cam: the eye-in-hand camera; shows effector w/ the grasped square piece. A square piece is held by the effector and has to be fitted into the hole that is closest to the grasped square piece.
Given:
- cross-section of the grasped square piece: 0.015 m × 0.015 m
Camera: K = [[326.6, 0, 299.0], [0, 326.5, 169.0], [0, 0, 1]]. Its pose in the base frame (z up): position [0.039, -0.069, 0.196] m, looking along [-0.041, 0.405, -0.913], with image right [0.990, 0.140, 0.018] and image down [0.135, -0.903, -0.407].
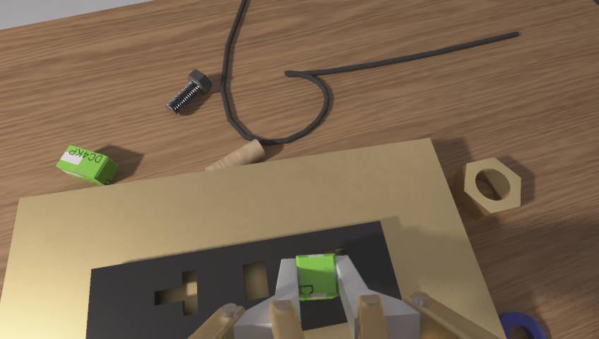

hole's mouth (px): [332, 266]
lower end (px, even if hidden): [313, 281]
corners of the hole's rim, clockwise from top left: [312, 252], [345, 246], [352, 281], [318, 287]
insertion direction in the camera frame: [-0.02, 0.41, 0.91]
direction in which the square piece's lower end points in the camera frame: [-0.02, 0.41, 0.91]
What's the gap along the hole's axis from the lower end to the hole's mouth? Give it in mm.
Can't tell exactly from nearly end-on: roughly 0 to 14 mm. A look from the side would settle it.
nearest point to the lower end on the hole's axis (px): [332, 266]
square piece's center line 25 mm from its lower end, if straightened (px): [316, 275]
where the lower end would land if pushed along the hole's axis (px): [312, 282]
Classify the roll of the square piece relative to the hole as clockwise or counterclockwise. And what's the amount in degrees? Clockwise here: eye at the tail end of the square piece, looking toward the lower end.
clockwise, 6°
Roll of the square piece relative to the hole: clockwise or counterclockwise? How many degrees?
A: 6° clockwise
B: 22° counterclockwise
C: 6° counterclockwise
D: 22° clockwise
A
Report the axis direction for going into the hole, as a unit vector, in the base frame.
[0.00, 0.00, -1.00]
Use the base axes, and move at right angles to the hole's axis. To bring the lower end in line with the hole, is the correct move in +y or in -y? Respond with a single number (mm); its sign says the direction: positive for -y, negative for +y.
-7.9
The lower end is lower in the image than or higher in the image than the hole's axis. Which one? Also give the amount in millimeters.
lower, 6.7 mm
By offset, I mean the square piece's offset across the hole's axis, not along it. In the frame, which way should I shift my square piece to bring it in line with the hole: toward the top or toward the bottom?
top
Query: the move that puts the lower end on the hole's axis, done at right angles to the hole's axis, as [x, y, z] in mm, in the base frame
[8.0, 7.9, 0.0]
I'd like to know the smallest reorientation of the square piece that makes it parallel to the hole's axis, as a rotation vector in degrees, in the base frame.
[0, 0, 0]
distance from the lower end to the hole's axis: 11.3 mm
